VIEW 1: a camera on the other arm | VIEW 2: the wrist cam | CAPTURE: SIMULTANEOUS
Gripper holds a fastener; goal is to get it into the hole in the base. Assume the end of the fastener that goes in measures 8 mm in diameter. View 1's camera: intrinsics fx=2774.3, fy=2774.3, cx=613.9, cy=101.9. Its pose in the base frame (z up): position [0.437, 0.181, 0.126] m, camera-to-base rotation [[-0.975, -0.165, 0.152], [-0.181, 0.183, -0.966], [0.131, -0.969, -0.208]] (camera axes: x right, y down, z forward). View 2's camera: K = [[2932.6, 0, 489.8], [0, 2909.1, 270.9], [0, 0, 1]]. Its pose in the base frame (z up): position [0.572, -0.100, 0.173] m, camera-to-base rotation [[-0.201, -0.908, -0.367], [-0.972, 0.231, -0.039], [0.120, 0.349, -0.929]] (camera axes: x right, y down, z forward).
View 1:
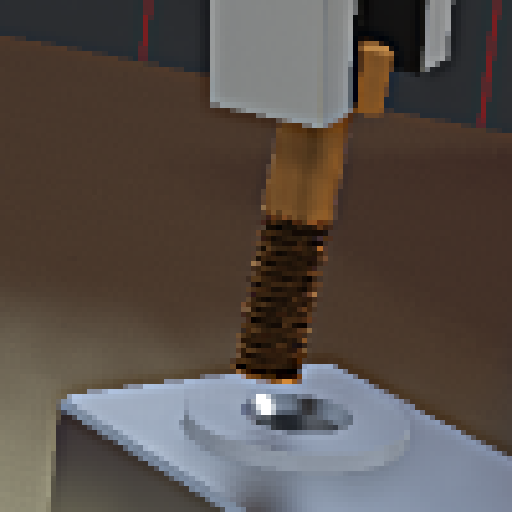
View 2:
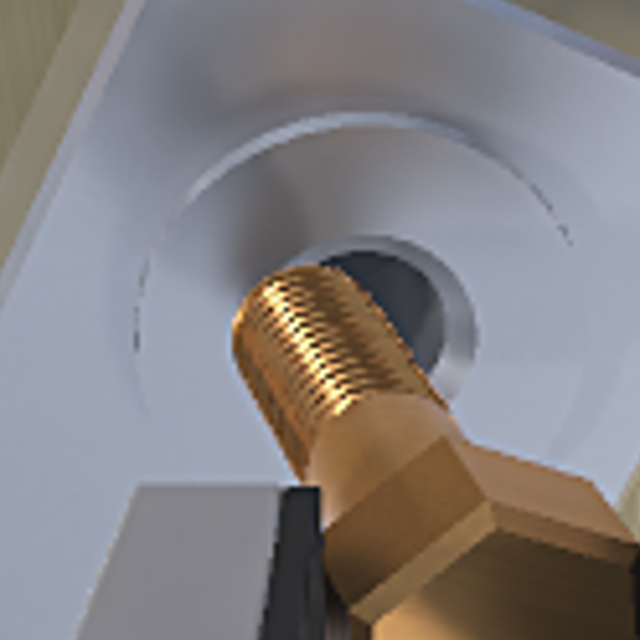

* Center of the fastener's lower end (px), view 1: (266, 376)
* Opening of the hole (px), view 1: (297, 413)
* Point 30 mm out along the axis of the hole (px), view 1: (327, 148)
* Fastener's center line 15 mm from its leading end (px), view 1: (292, 240)
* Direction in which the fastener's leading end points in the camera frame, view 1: [-0.20, 0.98, 0.06]
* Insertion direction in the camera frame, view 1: [-0.13, 0.97, 0.21]
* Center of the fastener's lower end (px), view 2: (302, 331)
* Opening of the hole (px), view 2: (364, 340)
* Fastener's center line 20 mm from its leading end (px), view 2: (399, 487)
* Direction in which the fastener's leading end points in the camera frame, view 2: [-0.28, -0.34, 0.90]
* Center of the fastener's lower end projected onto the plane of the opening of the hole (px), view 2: (297, 300)
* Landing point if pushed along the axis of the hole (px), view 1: (261, 416)
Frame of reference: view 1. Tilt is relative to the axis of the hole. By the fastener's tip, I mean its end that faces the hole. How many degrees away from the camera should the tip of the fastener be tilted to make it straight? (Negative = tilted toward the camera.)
8.3°
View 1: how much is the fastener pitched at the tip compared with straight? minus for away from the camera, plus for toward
+8.3°
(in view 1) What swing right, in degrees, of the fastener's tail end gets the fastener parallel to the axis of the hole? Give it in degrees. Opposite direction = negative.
-4.6
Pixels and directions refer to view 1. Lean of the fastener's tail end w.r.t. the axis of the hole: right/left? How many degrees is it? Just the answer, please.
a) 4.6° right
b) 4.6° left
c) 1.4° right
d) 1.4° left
a
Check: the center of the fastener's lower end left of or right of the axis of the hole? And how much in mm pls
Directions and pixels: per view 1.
4 mm left
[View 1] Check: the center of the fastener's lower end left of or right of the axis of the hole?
Left
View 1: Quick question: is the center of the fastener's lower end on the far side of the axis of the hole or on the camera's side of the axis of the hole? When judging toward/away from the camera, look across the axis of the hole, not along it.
Camera's side
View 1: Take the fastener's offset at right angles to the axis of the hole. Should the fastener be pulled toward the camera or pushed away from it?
pushed
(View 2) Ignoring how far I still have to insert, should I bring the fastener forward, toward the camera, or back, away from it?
I should bring it back.
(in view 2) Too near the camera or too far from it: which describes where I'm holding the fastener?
Too near the camera.
